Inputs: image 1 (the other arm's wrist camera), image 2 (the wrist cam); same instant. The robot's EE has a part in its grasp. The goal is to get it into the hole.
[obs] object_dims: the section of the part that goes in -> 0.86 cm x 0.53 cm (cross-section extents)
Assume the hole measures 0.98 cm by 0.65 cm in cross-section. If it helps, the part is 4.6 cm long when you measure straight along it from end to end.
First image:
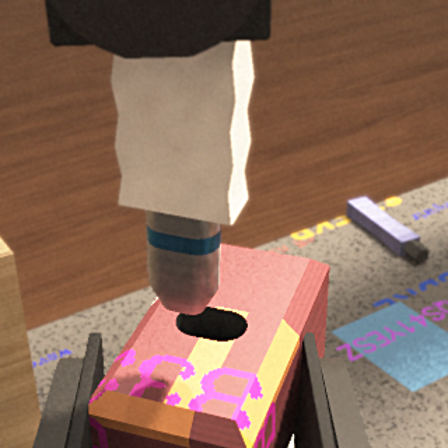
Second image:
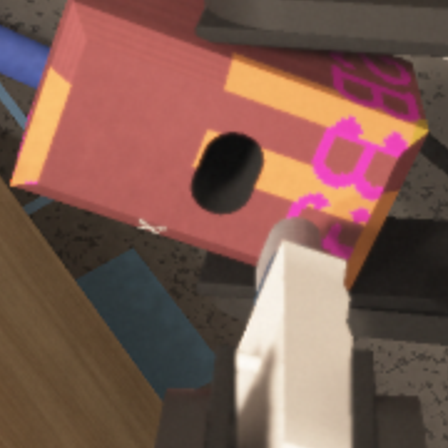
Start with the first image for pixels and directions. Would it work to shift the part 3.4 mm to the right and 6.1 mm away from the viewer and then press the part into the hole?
Not yet. Tilt the part's rear end 3° to the left, pivoting on its tip. Then make that move, and guide it straight in.
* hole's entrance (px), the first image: (211, 323)
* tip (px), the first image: (183, 305)
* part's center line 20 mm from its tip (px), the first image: (183, 154)
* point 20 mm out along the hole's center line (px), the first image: (204, 192)
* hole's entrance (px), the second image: (227, 174)
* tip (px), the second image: (289, 240)
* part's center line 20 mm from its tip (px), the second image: (289, 341)
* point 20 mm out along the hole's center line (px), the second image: (226, 274)
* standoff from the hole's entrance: 8.2 mm
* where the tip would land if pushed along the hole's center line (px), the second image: (286, 201)
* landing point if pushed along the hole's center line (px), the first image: (187, 355)

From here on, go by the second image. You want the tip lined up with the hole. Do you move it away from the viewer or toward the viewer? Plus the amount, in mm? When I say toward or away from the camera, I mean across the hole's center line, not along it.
3.3 mm toward

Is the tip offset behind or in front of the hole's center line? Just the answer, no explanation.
behind
